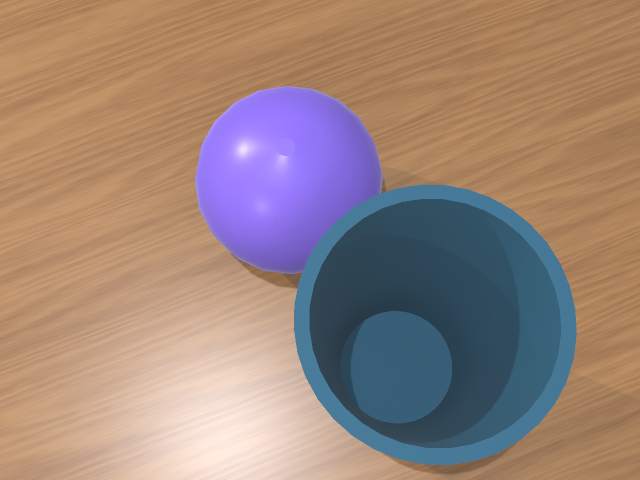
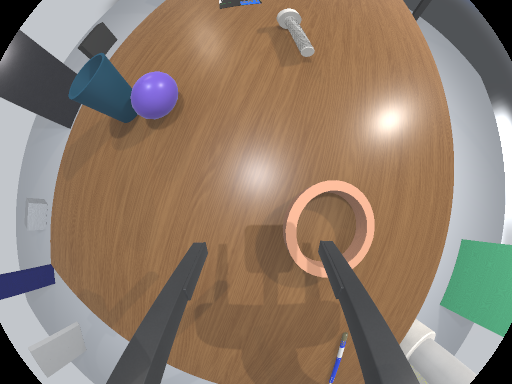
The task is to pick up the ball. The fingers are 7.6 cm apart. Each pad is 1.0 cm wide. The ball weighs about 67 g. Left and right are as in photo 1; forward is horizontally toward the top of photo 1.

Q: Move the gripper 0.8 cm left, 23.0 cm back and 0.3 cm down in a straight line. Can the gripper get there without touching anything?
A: No.
